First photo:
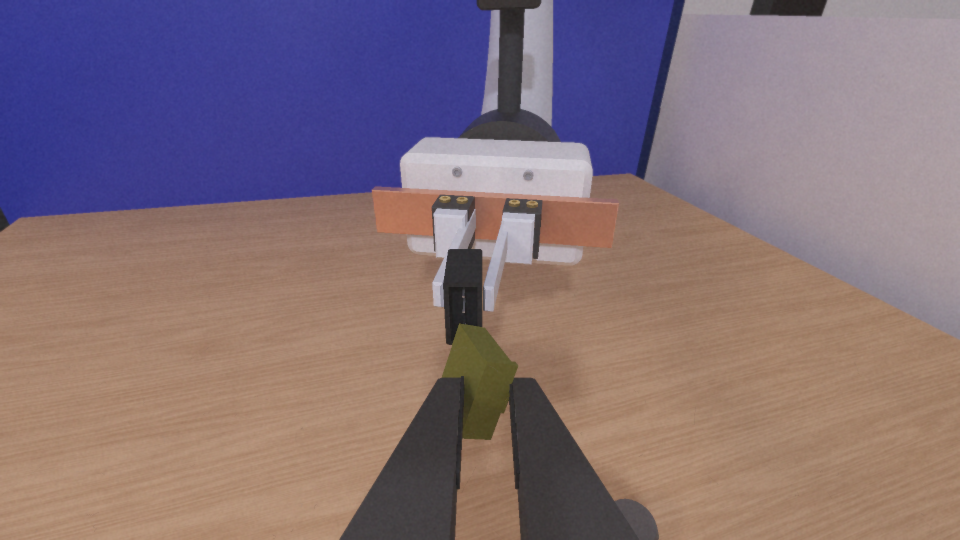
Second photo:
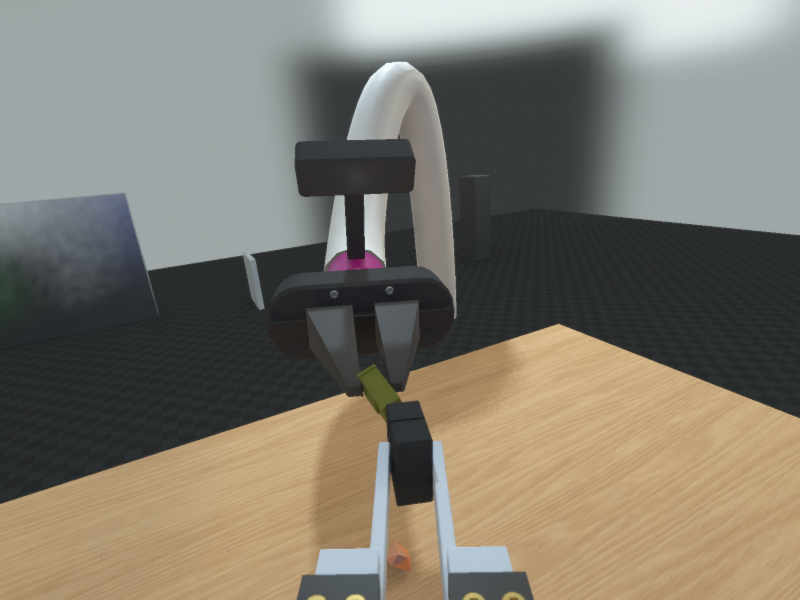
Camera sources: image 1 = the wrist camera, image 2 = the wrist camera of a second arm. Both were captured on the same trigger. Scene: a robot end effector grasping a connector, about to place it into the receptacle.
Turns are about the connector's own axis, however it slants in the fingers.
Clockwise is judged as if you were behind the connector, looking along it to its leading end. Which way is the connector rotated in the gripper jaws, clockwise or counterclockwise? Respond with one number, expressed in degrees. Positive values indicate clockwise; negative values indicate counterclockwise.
19
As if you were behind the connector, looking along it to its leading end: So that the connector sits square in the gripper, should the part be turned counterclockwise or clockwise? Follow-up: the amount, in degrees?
19 degrees counterclockwise
